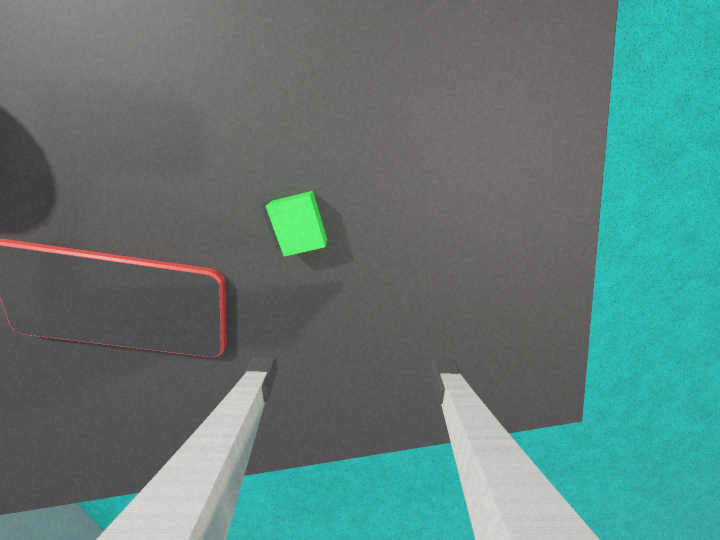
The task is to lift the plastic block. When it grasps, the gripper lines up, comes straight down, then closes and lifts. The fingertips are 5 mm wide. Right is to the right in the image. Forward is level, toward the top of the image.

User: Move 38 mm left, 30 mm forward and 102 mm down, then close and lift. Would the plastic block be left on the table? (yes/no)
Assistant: no

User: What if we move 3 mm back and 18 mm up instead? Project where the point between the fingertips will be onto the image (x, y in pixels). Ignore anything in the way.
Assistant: [353, 407]

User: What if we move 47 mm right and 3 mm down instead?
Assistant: [467, 360]
